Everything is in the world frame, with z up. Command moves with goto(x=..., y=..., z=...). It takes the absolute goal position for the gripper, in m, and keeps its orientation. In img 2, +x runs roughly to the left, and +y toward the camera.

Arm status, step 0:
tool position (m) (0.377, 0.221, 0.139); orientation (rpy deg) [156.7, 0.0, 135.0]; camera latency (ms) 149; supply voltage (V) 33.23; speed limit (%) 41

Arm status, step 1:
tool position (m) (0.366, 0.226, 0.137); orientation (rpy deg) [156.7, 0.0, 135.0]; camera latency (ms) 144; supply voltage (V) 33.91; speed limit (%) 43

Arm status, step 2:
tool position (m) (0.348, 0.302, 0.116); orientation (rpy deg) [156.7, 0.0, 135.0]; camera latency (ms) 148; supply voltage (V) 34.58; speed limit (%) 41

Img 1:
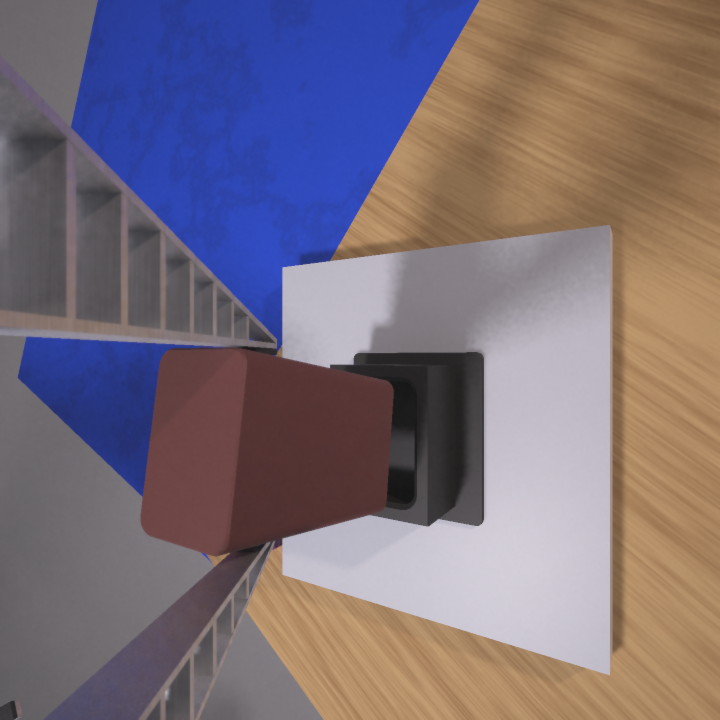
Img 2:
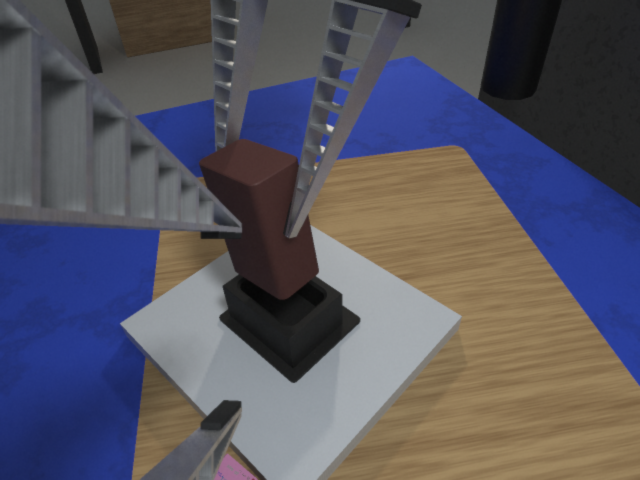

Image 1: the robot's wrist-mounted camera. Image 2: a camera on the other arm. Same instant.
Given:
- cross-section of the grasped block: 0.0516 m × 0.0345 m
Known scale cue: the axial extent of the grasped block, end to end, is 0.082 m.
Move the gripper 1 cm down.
goto(x=0.348, y=0.302, z=0.106)
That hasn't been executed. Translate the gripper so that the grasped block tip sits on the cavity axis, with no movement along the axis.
goto(x=0.346, y=0.303, z=0.116)
